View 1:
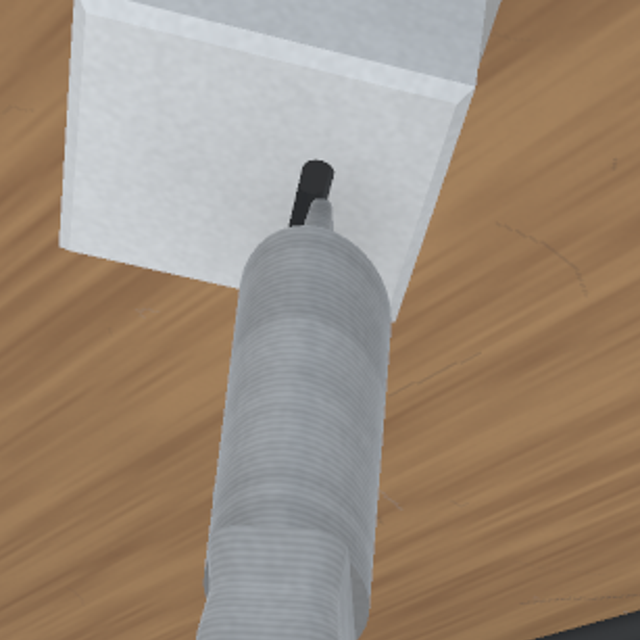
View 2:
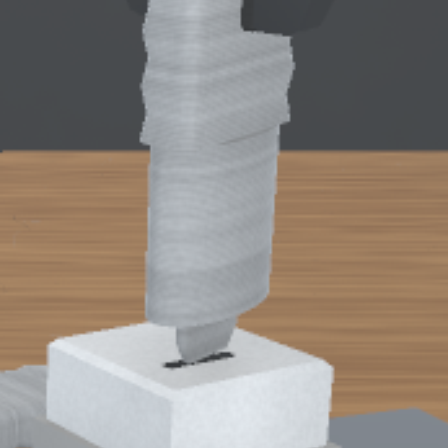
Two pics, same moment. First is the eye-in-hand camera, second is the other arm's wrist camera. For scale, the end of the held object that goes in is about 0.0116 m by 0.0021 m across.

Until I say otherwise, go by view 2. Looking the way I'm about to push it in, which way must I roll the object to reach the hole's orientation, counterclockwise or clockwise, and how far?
Clockwise, 12°.
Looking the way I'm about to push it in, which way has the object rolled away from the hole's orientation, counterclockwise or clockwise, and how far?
Counterclockwise, 12°.
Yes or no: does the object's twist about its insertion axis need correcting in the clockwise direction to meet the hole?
Yes
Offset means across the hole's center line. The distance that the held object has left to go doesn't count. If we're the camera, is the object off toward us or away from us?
toward us
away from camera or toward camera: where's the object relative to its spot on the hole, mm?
toward camera, 1.3 mm
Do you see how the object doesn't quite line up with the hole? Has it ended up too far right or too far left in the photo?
It's ended up too far right.
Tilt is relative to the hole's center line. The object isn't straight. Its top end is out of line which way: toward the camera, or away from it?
toward
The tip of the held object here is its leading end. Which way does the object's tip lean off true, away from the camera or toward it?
Away
